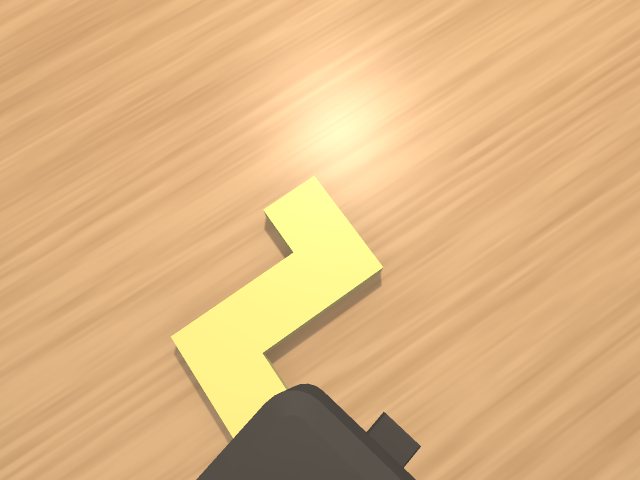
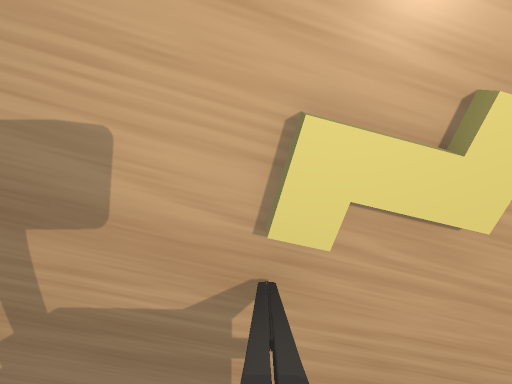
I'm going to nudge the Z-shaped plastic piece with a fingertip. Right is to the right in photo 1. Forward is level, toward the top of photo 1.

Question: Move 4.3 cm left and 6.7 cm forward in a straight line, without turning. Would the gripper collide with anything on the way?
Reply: Yes
